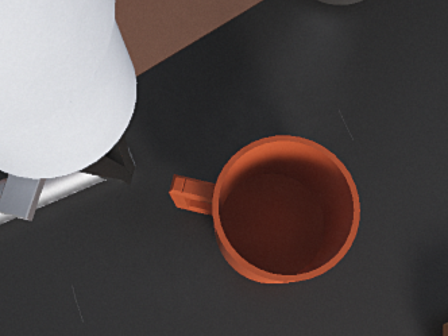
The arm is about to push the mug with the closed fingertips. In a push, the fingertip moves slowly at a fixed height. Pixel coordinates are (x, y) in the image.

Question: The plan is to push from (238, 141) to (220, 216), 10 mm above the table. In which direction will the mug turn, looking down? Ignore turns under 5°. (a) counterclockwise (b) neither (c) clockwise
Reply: a
